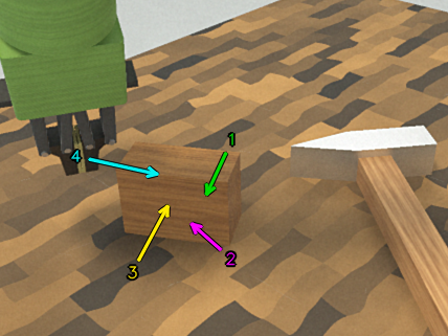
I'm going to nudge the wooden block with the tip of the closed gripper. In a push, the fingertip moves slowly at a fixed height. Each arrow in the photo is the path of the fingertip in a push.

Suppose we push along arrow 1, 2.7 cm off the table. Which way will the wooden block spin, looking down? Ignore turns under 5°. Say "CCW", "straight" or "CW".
CW
